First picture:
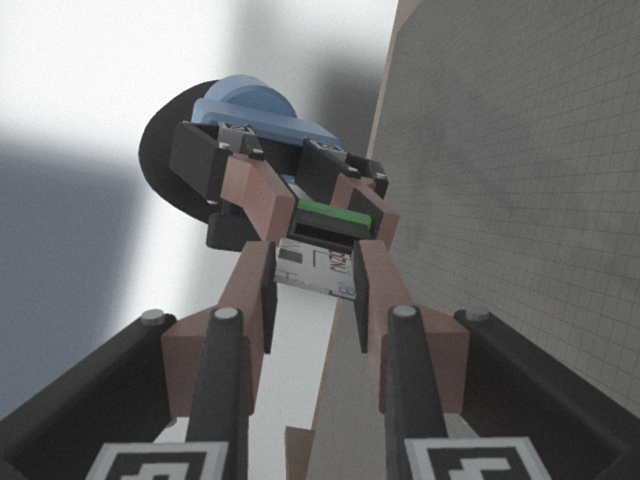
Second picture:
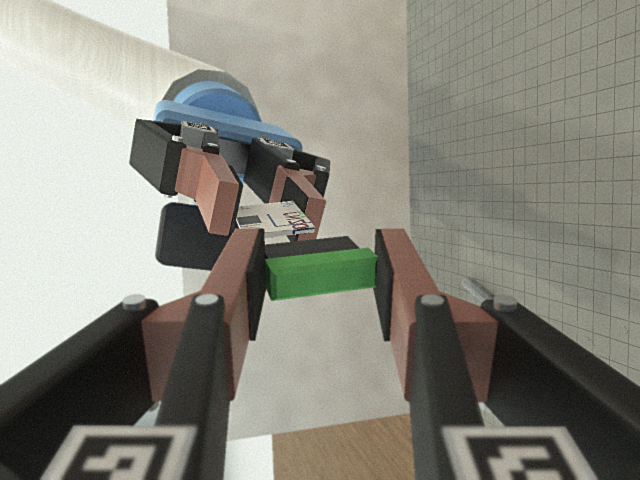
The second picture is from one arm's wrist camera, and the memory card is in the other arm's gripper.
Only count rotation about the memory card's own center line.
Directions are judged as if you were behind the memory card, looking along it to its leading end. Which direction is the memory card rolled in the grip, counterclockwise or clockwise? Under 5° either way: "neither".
clockwise
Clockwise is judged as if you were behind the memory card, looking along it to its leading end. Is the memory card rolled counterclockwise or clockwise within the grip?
clockwise
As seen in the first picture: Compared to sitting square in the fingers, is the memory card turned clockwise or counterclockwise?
clockwise
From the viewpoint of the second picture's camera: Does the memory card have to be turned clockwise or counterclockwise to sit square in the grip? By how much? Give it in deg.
16° clockwise
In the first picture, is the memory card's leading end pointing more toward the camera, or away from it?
away
